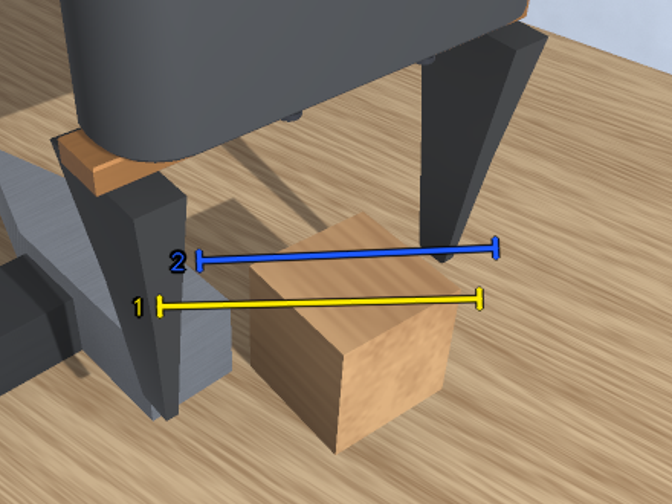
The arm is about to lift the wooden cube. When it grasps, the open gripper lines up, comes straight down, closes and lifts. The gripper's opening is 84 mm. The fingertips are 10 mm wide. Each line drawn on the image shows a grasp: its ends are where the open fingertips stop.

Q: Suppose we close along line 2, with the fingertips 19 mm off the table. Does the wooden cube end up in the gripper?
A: No.
